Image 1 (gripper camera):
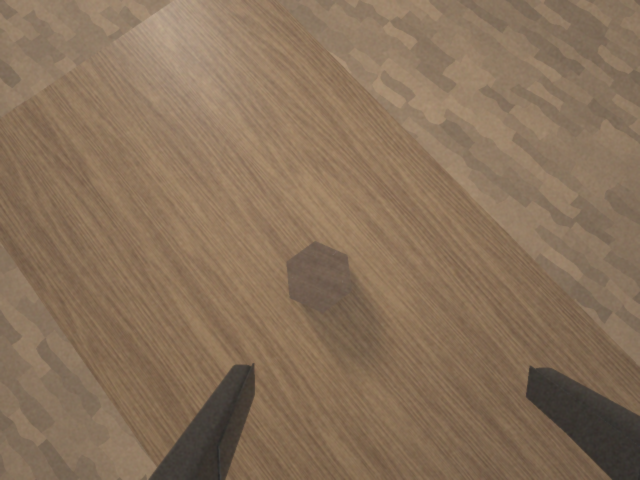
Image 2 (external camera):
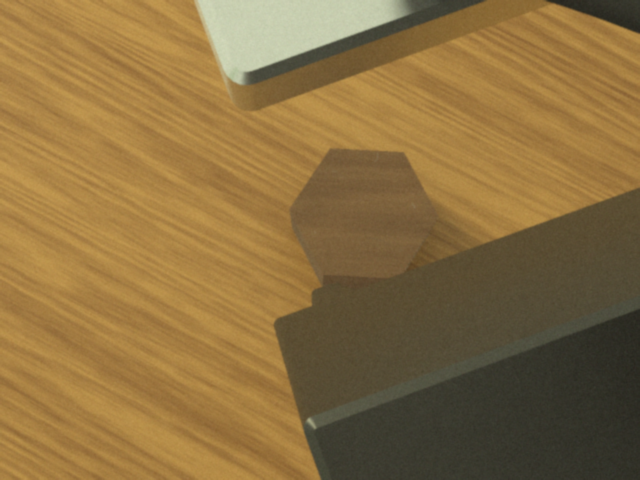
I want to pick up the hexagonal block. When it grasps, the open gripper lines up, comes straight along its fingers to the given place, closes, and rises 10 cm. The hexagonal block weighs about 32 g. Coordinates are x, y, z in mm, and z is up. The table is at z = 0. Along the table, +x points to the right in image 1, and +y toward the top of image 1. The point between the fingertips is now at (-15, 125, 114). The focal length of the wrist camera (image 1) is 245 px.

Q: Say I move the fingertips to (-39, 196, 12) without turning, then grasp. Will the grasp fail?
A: Yes
